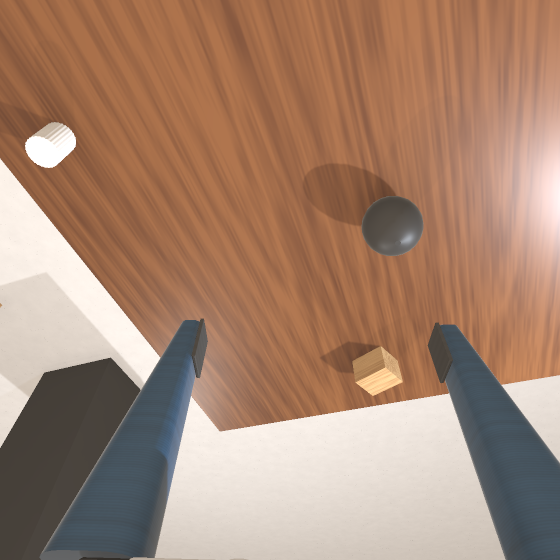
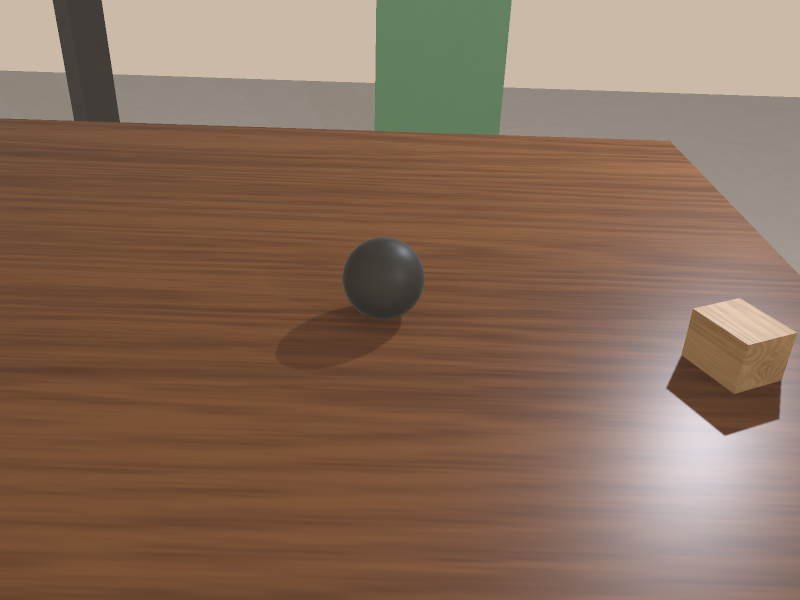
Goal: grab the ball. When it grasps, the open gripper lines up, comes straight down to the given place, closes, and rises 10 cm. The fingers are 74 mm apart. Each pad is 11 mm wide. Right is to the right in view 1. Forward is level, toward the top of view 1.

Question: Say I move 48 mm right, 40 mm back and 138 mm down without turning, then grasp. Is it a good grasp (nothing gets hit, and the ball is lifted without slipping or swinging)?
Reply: Yes

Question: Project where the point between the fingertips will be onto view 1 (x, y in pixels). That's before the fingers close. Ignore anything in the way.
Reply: [377, 220]
